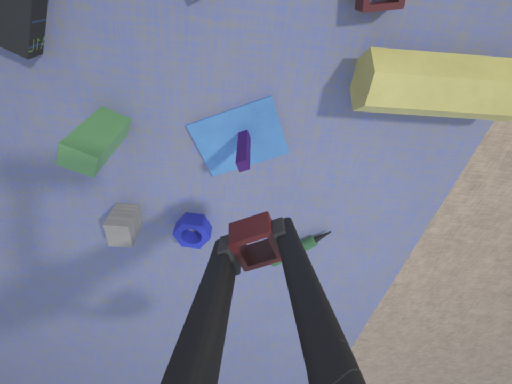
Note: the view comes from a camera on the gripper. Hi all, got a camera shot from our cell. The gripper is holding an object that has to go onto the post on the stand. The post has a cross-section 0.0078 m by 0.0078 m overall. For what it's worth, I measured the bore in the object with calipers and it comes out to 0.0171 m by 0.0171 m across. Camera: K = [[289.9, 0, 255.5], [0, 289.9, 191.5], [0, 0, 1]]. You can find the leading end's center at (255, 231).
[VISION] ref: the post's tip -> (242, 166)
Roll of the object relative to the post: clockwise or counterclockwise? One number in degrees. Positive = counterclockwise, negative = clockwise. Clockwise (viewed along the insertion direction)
+1
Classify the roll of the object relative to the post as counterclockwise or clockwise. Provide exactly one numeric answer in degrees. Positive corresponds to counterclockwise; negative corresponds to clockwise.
+1
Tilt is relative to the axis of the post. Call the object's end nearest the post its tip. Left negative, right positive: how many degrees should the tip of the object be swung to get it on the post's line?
4°
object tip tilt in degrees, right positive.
-4
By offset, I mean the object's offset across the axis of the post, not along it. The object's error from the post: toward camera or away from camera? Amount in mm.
Away from camera, 17.9 mm.
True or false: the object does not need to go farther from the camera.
True
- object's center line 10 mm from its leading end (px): (256, 243)
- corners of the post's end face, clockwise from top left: (235, 163), (246, 159), (250, 169), (239, 172)
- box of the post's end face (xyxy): [235, 159, 250, 172]
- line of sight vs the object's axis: 43°
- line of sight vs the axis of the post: 32°
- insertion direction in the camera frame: [-0.01, -0.60, 0.80]
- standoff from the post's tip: 4.38 cm
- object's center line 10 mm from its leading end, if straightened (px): (255, 243)
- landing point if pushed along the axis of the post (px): (254, 188)
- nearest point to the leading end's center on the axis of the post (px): (240, 207)
